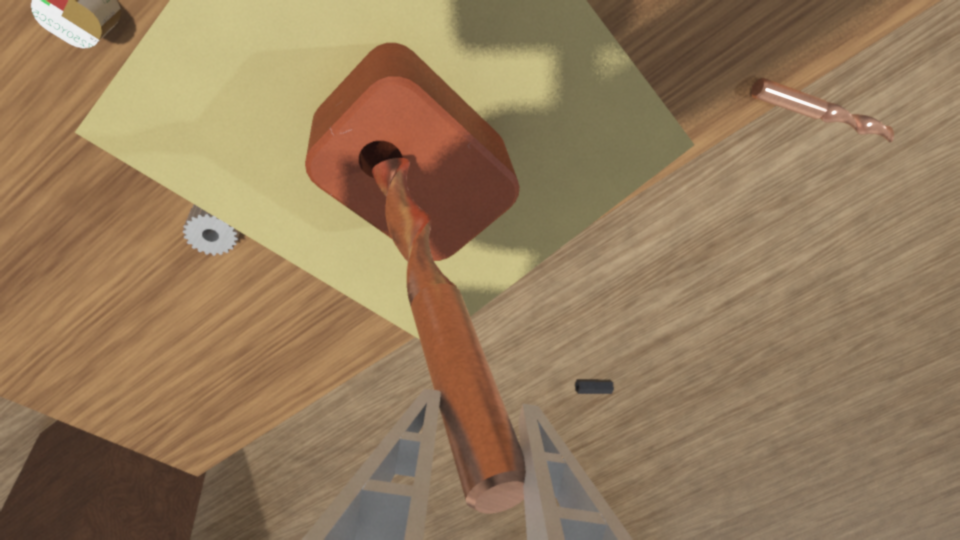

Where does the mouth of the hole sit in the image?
(380, 160)
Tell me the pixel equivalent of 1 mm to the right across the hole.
3.2
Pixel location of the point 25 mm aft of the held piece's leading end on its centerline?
(406, 212)
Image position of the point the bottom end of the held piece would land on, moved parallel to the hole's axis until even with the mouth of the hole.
(390, 159)
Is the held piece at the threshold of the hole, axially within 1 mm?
no
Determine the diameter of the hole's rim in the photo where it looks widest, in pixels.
45
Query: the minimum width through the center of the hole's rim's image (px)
39
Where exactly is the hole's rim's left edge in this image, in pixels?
(358, 160)
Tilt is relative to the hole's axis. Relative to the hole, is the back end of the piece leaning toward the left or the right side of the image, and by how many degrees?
Toward the right side, 8 degrees
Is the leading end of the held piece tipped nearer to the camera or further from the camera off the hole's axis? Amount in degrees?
0°
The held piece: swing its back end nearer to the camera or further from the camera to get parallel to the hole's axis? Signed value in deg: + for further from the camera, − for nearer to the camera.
0
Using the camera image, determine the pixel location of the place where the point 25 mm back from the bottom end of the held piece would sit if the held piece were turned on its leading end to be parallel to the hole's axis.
(393, 213)
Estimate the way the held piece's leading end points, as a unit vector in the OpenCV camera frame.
[-0.28, -0.63, 0.72]
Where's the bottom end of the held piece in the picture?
(391, 166)
